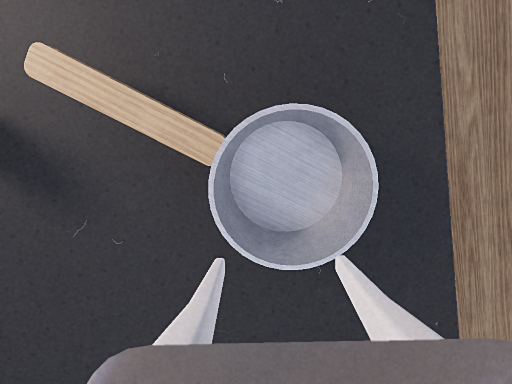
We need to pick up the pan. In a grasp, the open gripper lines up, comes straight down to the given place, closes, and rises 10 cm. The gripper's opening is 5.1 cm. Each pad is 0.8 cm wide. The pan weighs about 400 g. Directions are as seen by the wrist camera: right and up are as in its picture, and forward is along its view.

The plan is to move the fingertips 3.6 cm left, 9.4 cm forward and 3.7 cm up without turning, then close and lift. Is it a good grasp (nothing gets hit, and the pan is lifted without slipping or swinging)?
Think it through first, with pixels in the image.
Open fingertips: (189, 187) and (256, 186)
Their height above the table: 2.3 cm
Way in: clear.
The fingers overlap it by 3.1 cm from their tips.
Width at the pads: 0.7 cm
Once gripped, the pads press on it about 5° from head-on.
Weight: about 400 g
Center of mass: (275, 176), 4.4 cm horizontally from the middle of where it's gripped
The pads can hold that.
Answer: Yes.

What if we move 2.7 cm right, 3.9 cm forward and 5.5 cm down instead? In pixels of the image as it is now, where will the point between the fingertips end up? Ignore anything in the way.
(320, 341)

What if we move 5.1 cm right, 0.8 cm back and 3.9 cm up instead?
(399, 177)
